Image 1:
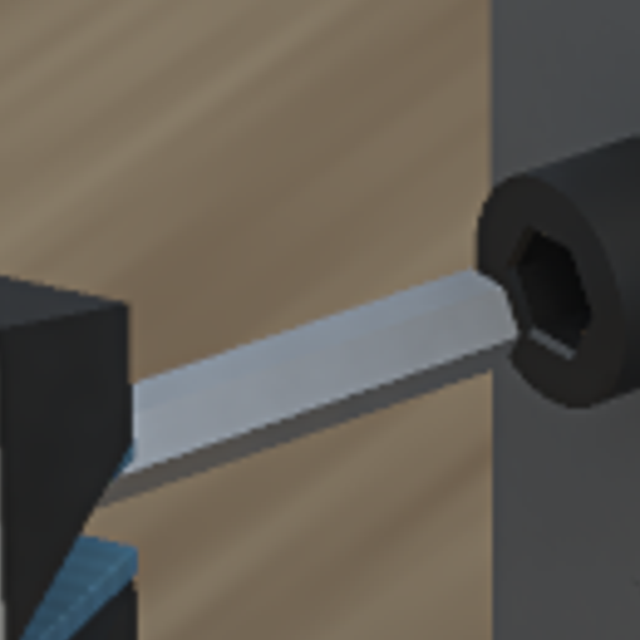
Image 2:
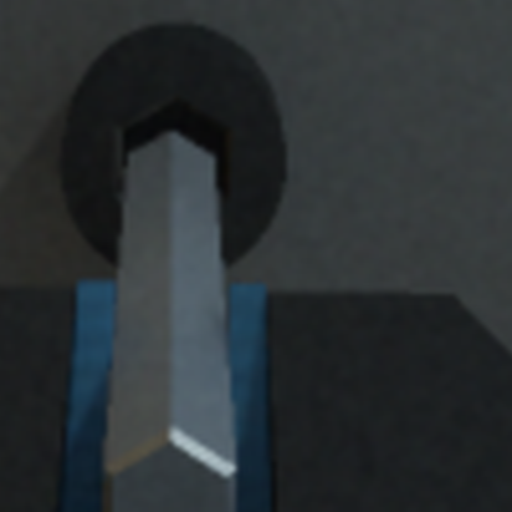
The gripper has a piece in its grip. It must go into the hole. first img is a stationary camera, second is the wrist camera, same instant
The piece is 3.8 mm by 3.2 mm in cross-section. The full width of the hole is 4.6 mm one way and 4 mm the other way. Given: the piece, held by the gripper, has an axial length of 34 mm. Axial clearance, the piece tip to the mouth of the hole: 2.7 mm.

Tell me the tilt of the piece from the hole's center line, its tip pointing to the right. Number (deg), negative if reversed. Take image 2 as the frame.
0
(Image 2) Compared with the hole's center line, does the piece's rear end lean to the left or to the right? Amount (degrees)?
0°
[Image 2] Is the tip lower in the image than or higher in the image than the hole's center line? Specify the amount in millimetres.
0.0 mm
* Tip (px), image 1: (490, 316)
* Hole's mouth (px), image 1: (549, 292)
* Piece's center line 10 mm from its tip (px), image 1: (268, 393)
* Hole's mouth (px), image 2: (173, 163)
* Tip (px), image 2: (170, 180)
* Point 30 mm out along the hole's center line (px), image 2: (166, 412)
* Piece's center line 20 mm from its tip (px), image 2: (169, 342)
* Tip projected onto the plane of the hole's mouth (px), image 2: (170, 164)
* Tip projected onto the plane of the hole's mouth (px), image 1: (549, 295)
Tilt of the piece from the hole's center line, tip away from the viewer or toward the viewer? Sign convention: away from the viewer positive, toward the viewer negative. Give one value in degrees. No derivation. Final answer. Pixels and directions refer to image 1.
1
